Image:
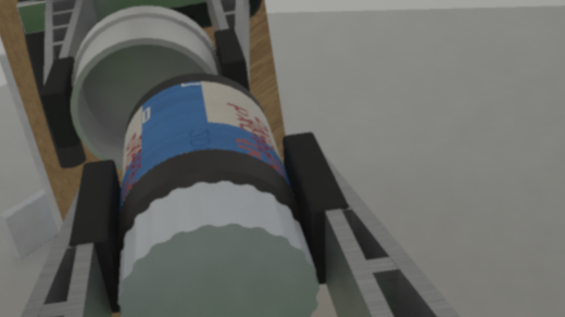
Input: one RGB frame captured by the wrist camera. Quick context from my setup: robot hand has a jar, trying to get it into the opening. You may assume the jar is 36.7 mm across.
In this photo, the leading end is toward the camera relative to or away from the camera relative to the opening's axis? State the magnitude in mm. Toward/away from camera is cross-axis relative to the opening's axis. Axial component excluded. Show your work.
Leading end at [196, 135], opening at [148, 110]
Gap along the axis ≈ 18.8 mm
Pushed straight in, it lands at [192, 103]
Its miss has a component of 4.7 px toward the camera
Scale that way ≈ 3.11 px/mm
Offset = 4.7 / 3.11 = 1.5 mm
Answer: Toward, 1.5 mm
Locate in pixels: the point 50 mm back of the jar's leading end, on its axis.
[214, 266]
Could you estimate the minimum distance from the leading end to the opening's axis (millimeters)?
12.8 mm
